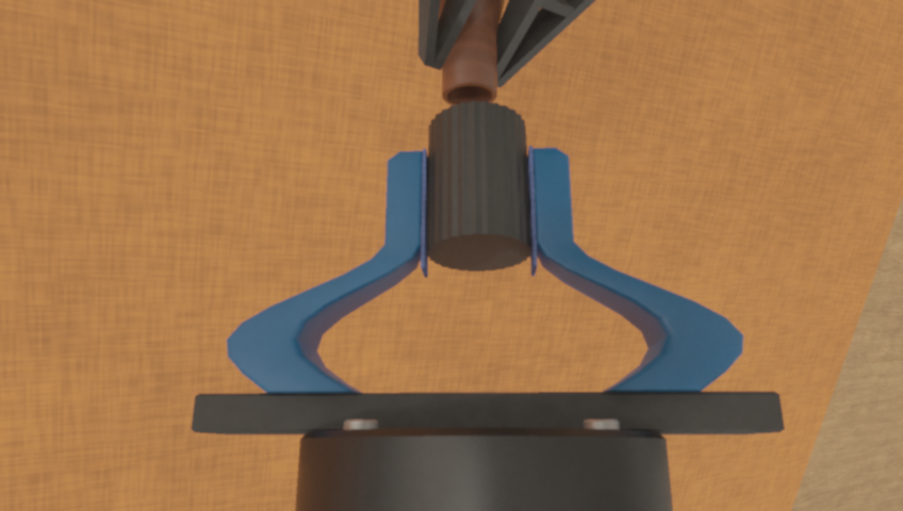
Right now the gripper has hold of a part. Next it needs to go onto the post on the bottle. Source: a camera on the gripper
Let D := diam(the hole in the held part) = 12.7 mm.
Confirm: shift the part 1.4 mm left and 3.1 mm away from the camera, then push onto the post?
Not yet. Tilt the part's back end 9 degrees away from the camera, pivoting on its leading end. Then make that move, and slide it straight on.
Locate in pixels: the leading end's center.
[477, 129]
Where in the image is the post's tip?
[469, 96]
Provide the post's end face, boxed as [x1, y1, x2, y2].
[442, 83, 497, 108]
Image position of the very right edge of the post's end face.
[497, 95]
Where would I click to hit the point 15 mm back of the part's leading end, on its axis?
[478, 200]
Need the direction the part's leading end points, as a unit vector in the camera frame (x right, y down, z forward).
[0.00, -0.93, 0.36]
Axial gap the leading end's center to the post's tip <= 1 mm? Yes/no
no
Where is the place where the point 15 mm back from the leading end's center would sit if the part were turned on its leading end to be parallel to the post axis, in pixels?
[478, 204]
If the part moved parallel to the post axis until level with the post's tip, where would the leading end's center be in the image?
[476, 88]
